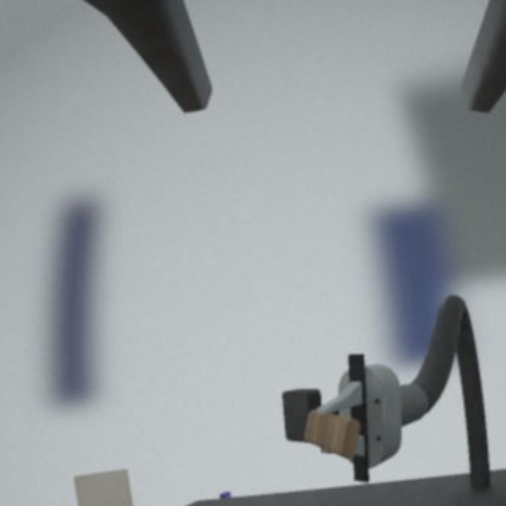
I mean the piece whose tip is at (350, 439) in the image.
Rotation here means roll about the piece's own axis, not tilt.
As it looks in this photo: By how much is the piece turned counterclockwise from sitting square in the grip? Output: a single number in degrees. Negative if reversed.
-17
